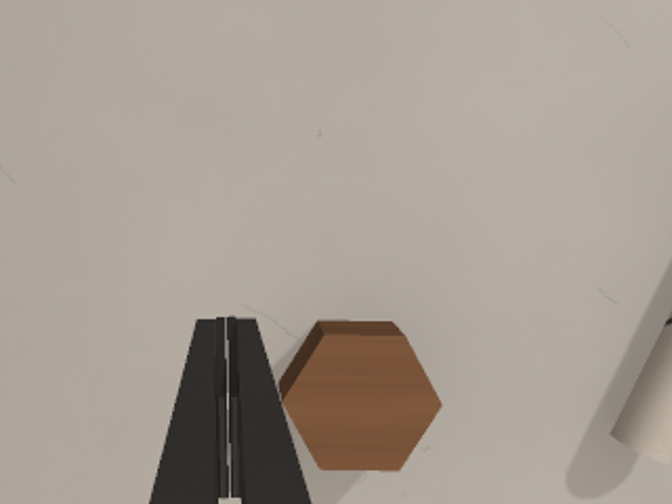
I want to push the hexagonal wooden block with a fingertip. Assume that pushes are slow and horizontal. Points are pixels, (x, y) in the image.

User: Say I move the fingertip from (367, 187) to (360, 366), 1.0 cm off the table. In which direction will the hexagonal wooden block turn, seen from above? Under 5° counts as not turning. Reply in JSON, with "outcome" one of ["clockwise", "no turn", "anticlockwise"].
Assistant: {"outcome": "no turn"}
